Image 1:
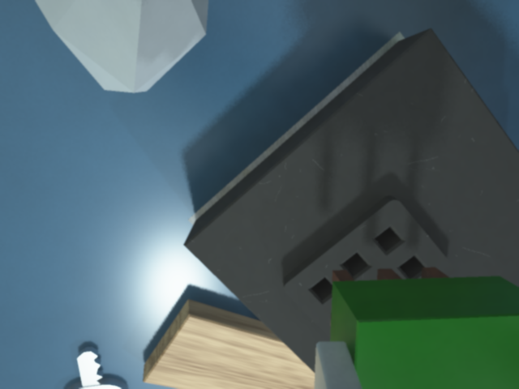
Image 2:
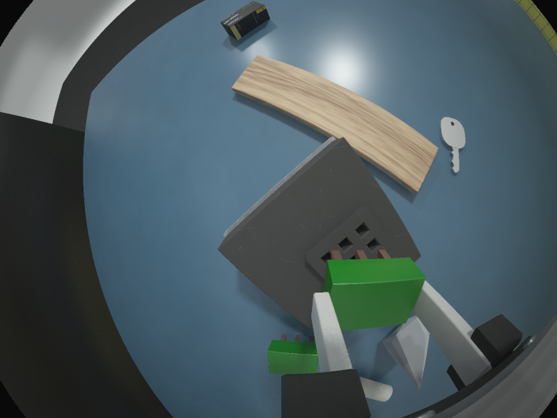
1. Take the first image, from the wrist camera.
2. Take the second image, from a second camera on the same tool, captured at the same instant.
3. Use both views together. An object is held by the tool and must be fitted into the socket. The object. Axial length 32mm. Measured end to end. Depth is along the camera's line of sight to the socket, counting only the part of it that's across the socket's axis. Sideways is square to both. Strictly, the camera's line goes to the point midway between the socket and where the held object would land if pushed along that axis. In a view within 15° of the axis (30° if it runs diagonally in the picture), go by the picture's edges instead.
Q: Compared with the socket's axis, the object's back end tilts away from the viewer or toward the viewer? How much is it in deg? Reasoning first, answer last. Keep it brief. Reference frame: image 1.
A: If it were straight, the object would be seen about 36° from end-on
It's seen about 35° from end-on
Its back end leans 36 - 35 = 1° toward the viewer, so its leading end points away from the viewer
Answer: Toward, 1°
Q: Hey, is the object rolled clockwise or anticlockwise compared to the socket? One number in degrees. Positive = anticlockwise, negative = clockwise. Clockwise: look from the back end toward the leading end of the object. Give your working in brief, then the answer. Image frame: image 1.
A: Across its leading end, its midline runs from (331, 298) to (432, 294)
Matched to the socket, that would run from (342, 329) to (422, 262)
So it's rolled about 42° clockwise
Answer: -42
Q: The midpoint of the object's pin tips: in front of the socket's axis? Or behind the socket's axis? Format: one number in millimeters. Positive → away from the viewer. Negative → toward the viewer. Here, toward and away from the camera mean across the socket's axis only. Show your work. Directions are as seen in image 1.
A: Image 1: leading end at (382, 296), socket at (368, 279)
Image 2: leading end at (356, 263), socket at (351, 252)
Let g be the gap along the axis, d the offset away from image 1's camera, and s the offset to the right in image 1
s ≈ 0.9 mm
In image 1 it looks 5.4 mm out along the axis: 0.54 g + 0.84 d - 0.01 s = 5.4
In image 2 it looks 6.4 mm out along the axis: 0.53 g - 0.84 d - 0.08 s = 6.4
Solving: g = 11.1 mm, d = -0.7 mm
Answer: -0.7
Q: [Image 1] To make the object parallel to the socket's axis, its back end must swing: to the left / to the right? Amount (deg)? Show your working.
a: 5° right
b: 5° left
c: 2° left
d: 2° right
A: Leading end at (382, 296)
30 mm back along its center line: (449, 373)
If it were straight, that would be at (436, 382)
The difference has a component of 15.5 px to the right
At about 5.52 px/mm, that's 15.5 / 5.52 = 2.8 mm
Its back end leans asin(2.8 / 30) = 5° that way, so its leading end points to the left
Answer: b
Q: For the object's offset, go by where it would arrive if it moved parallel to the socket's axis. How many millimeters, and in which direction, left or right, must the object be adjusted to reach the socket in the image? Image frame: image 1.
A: 0.9 mm, left
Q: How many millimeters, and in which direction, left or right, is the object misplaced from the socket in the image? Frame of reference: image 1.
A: 0.9 mm, right
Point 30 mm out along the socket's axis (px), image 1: (409, 347)
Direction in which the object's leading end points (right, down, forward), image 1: [-0.07, -0.20, 0.98]
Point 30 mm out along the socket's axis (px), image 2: (372, 282)
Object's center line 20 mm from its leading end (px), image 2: (368, 288)
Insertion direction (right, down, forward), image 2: [0.00, -0.26, 0.97]
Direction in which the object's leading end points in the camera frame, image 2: [0.07, -0.32, 0.95]
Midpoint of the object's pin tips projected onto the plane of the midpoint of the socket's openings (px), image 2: (350, 254)
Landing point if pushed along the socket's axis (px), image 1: (369, 276)
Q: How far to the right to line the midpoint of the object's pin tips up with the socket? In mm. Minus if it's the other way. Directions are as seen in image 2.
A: +0.9
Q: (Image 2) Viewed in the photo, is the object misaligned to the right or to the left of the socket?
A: Left
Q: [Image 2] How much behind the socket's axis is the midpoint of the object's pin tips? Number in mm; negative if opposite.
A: +0.6
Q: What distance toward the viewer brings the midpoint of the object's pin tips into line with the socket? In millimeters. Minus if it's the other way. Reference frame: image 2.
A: +0.6
